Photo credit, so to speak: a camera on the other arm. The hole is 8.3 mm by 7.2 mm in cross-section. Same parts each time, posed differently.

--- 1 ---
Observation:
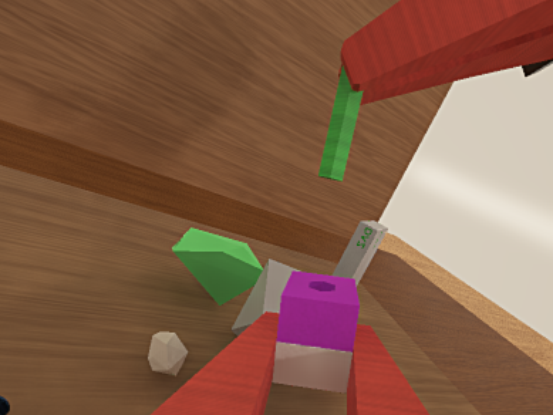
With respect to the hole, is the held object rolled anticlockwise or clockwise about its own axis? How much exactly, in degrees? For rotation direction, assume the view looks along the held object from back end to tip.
1 degree anticlockwise

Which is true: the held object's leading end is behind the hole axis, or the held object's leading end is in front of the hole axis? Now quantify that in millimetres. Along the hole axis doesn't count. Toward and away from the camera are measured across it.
1 mm behind

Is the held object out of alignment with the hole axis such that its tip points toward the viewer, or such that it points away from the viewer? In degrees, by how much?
4 degrees toward
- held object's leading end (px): (330, 178)
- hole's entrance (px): (322, 286)
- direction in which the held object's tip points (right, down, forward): [-0.22, 0.97, 0.13]
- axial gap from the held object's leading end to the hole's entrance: 29 mm

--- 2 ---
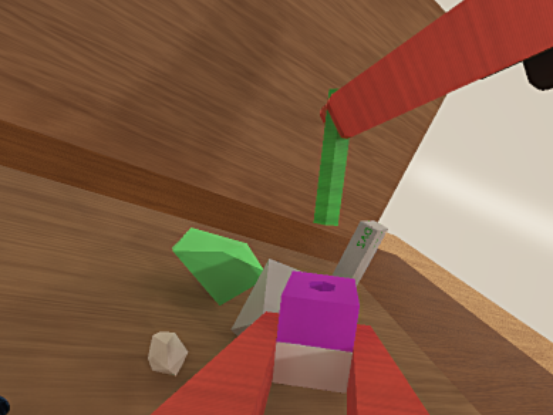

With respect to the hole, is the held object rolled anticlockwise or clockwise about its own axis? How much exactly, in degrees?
1 degree anticlockwise

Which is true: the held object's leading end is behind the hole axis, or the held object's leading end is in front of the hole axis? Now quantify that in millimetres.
1 mm in front

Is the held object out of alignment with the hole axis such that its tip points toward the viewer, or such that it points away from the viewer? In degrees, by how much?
0 degrees
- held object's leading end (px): (325, 223)
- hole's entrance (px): (322, 286)
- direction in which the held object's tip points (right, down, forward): [-0.12, 0.97, 0.20]
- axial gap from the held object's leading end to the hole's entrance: 17 mm

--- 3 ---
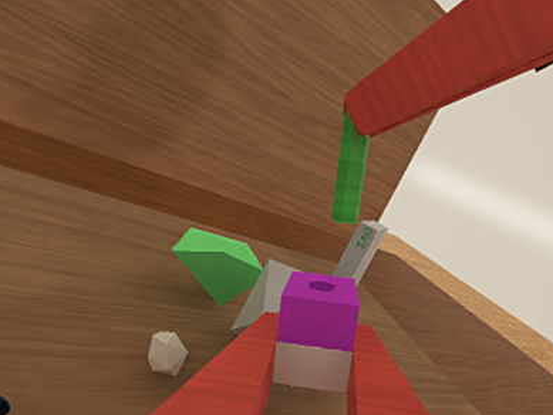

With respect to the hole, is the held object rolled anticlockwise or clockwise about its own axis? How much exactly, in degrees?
16 degrees clockwise

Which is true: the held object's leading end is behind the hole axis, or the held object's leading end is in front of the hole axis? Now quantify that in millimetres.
0 mm

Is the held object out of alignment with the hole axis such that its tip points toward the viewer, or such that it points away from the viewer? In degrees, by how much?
0 degrees
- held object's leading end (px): (344, 221)
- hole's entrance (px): (322, 286)
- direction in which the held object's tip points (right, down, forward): [-0.12, 0.97, 0.20]
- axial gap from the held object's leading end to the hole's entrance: 18 mm

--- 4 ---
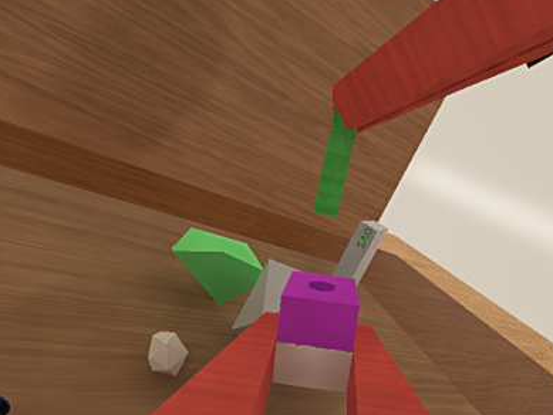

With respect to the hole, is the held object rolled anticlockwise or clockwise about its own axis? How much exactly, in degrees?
0 degrees

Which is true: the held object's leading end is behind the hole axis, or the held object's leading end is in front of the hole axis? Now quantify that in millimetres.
0 mm

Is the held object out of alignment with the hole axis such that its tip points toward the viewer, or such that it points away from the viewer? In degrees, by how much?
1 degree toward
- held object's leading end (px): (325, 214)
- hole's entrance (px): (322, 286)
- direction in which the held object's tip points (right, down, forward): [-0.21, 0.96, 0.18]
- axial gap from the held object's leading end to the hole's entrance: 20 mm

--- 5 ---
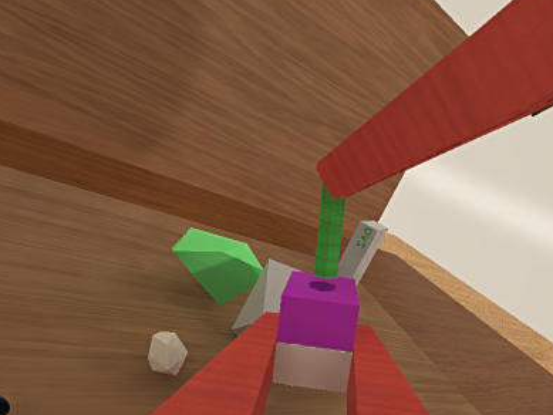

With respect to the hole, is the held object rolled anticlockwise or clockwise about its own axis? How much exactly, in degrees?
1 degree anticlockwise

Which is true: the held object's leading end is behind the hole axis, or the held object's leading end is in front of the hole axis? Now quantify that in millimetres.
1 mm behind

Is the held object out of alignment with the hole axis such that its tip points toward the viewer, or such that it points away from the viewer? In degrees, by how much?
4 degrees toward
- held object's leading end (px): (325, 275)
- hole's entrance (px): (322, 286)
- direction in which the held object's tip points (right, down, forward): [-0.09, 0.99, 0.13]
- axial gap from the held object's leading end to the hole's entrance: 3 mm

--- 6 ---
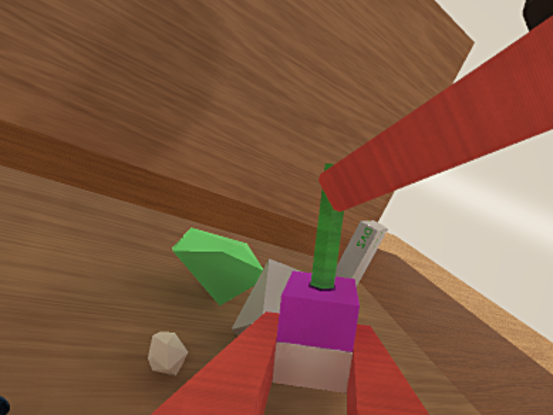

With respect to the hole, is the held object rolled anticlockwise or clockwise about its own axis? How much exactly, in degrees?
0 degrees

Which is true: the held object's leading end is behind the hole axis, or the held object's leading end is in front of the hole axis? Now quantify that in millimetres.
0 mm

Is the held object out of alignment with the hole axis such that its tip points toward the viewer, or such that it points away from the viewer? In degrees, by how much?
0 degrees
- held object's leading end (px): (322, 284)
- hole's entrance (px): (322, 286)
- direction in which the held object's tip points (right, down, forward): [-0.12, 0.97, 0.20]
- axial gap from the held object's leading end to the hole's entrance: 1 mm

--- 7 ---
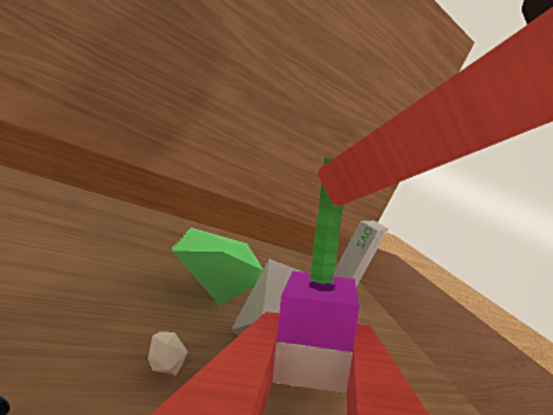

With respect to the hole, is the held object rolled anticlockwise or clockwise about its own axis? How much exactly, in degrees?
0 degrees

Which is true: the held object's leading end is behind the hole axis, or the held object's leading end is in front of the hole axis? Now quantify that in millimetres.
0 mm

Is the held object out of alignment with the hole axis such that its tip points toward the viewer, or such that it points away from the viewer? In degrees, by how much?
1 degree toward
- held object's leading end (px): (321, 279)
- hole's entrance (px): (322, 286)
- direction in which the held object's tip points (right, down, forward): [-0.12, 0.98, 0.19]
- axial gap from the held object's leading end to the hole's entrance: 2 mm
